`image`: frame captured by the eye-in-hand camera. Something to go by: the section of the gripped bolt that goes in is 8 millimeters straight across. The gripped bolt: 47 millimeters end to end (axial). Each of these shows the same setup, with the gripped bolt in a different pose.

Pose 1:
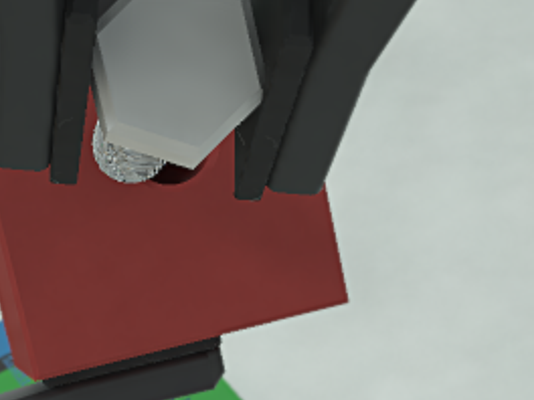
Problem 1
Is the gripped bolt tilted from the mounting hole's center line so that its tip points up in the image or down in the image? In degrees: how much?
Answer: 3° down
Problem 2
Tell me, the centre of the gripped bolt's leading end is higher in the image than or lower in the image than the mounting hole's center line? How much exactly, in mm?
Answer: 1 mm lower
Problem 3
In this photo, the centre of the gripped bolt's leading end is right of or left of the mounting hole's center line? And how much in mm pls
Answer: 5 mm left

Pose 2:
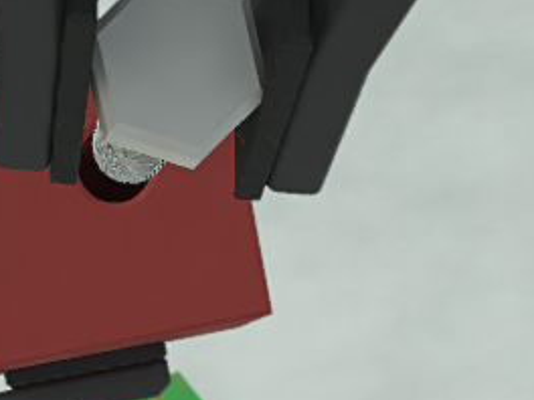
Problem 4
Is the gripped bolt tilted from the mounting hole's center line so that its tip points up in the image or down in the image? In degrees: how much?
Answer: 2° up
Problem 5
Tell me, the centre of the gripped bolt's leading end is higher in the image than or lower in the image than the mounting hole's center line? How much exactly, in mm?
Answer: 2 mm lower
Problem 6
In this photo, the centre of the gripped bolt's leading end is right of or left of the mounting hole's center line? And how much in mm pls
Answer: 0 mm

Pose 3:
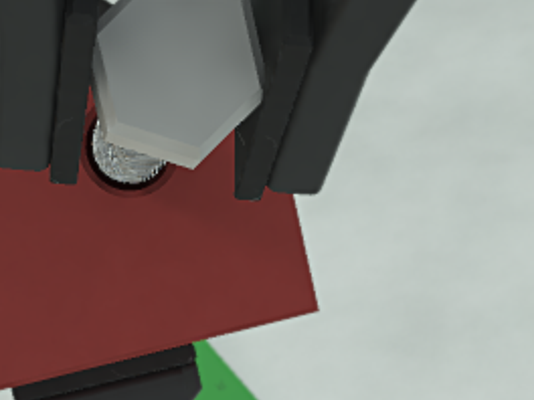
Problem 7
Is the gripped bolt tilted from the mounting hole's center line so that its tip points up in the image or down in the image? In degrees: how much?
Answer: 0°
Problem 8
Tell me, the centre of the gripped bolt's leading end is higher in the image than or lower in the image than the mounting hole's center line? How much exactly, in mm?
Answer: 0 mm
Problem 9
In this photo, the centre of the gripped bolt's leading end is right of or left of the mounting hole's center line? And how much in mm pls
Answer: 0 mm

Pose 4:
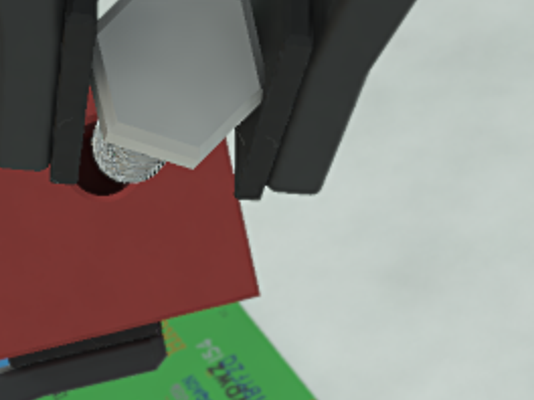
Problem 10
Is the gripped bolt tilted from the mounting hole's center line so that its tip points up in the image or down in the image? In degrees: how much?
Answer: 3° down
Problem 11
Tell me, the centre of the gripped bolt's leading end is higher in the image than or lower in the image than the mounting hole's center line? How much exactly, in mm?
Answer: 1 mm lower
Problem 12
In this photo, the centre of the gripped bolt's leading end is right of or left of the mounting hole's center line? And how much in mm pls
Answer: 1 mm right

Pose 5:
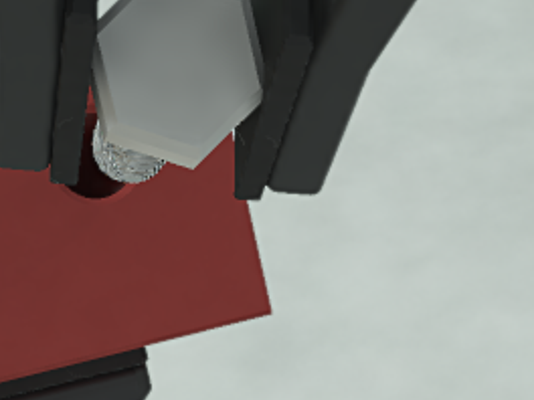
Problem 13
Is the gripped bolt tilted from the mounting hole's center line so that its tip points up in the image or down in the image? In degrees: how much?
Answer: 1° up
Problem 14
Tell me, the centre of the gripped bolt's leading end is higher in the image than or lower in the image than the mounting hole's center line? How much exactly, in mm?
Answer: 0 mm
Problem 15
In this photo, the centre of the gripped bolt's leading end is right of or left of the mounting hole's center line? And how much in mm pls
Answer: 2 mm right

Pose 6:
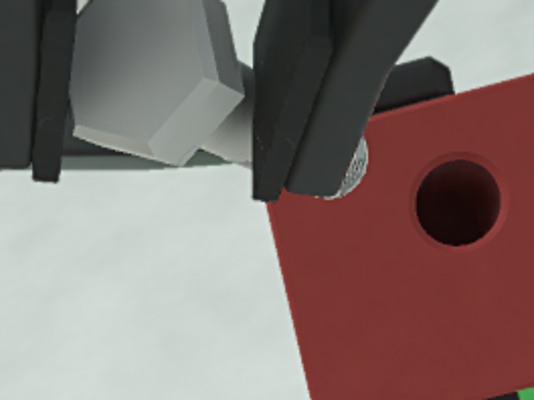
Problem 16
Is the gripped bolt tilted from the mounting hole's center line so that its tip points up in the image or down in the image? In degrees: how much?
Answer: 2° down
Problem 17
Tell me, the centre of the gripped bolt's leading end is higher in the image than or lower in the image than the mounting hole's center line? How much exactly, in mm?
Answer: 3 mm higher
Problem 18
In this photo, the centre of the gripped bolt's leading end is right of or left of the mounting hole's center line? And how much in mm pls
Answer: 13 mm left

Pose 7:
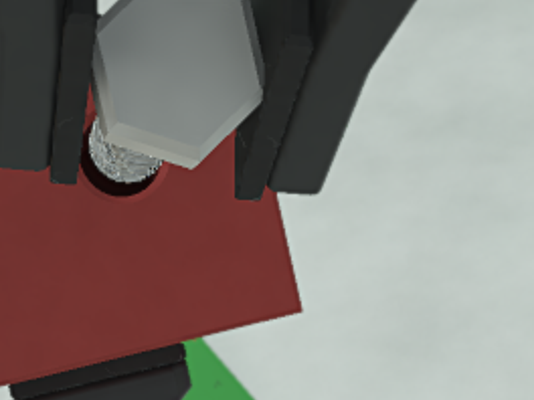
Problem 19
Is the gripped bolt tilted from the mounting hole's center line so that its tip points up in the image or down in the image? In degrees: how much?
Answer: 0°
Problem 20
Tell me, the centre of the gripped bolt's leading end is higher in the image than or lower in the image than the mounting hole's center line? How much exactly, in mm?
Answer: 0 mm
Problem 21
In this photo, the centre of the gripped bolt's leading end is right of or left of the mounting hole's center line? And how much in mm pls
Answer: 0 mm

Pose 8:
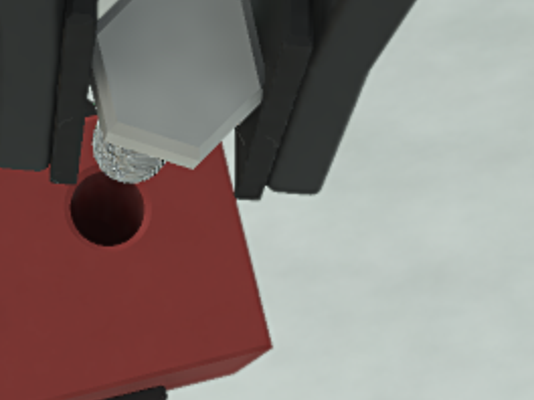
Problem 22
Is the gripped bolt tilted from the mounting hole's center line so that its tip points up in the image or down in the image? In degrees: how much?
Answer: 7° up
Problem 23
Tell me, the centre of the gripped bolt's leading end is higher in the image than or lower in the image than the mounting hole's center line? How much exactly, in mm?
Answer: 0 mm
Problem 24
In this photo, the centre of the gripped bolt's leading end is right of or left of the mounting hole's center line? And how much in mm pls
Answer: 0 mm
